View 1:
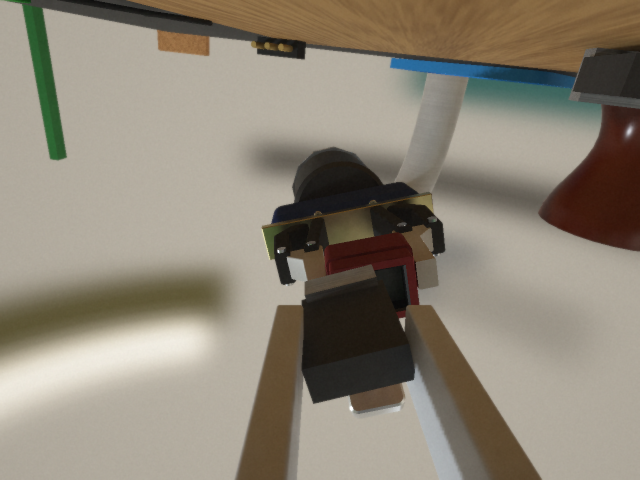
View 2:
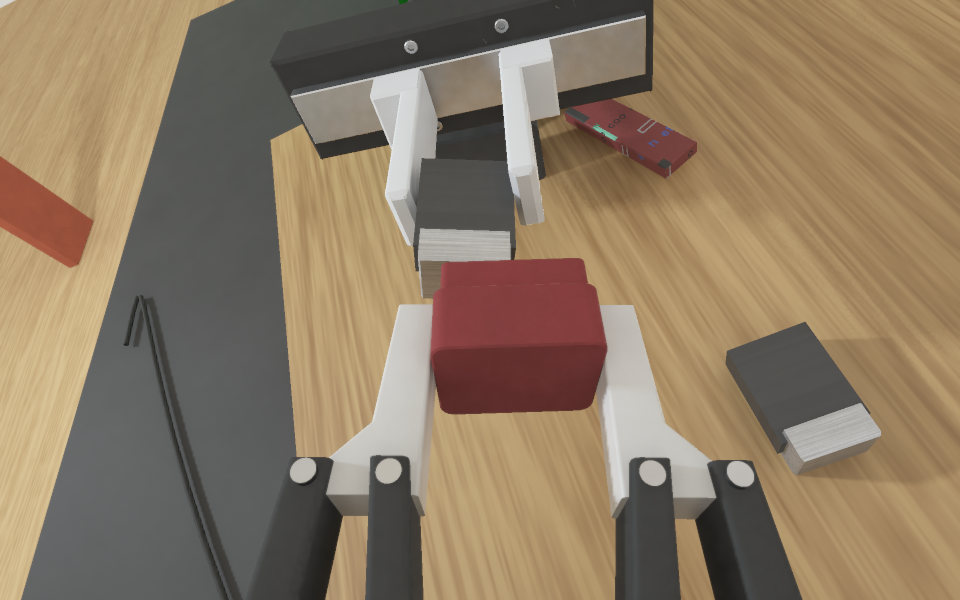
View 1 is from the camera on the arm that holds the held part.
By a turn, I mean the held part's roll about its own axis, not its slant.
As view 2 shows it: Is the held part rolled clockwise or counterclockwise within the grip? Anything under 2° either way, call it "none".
clockwise

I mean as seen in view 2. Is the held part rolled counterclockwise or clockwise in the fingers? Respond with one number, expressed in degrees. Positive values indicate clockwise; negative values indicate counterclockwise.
+15
